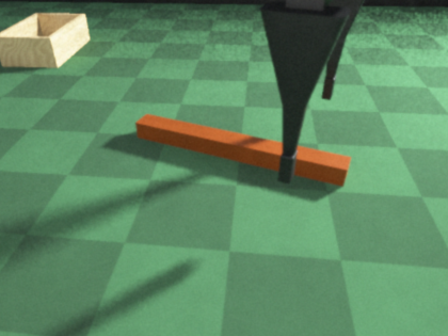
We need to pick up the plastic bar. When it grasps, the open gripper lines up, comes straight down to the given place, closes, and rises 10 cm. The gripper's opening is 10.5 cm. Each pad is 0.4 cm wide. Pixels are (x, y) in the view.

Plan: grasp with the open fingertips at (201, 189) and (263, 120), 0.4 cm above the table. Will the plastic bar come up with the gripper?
Yes
